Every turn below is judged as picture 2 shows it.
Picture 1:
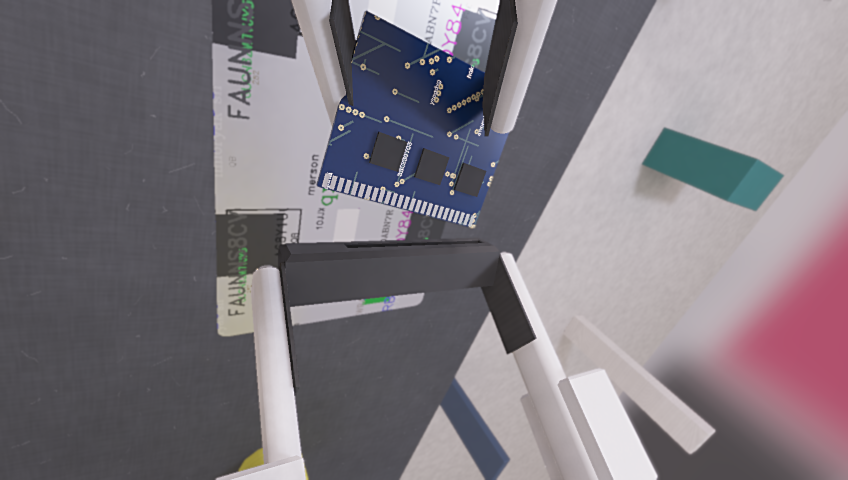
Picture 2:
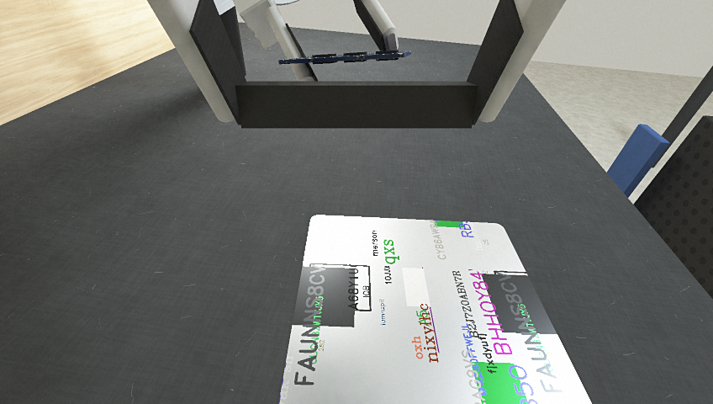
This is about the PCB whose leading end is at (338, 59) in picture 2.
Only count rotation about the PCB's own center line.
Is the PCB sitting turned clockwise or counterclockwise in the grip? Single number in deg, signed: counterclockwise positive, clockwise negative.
-26
